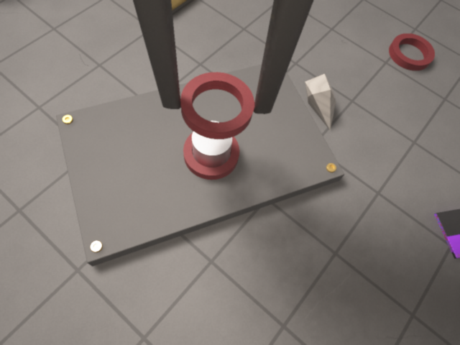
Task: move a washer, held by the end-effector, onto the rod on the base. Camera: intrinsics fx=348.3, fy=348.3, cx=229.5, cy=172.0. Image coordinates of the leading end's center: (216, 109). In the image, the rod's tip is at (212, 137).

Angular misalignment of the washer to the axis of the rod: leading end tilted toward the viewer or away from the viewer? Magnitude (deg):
0°
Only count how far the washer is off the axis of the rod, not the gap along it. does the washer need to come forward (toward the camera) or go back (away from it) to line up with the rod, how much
back, 4 mm
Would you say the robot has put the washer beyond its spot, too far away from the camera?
No
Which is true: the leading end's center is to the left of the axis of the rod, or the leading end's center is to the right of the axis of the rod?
right
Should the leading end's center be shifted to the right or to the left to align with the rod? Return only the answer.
left
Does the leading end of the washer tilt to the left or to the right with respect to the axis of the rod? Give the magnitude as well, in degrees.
left, 1°
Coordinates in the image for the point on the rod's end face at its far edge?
(213, 120)
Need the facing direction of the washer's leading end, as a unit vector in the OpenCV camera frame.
[-0.09, 0.43, 0.90]
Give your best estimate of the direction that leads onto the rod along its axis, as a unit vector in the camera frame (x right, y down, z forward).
[-0.07, 0.44, 0.90]
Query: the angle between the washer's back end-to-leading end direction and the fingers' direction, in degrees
2°
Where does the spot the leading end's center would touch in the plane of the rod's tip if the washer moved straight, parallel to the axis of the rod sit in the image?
(214, 144)
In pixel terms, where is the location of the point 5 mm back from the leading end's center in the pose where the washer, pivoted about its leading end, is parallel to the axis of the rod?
(217, 101)
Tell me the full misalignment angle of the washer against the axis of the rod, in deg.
1°
